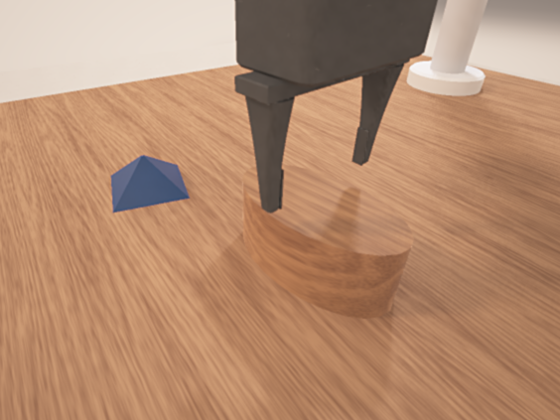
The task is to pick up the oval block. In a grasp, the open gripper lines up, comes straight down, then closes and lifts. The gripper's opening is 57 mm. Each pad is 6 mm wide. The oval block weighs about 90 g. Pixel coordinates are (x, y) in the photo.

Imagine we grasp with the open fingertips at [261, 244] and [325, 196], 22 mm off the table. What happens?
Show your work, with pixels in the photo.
Way in: clear.
The fingers overlap it by 18 mm from their tips.
Width at the pads: 49 mm
Once gripped, the pads press on it about 10° from head-on.
Weight: about 90 g
Center of mass: [314, 233], 14 mm horizontally from the middle of where it's gripped
The pads can hold that.
Answer: It's held firmly, and lifts cleanly.
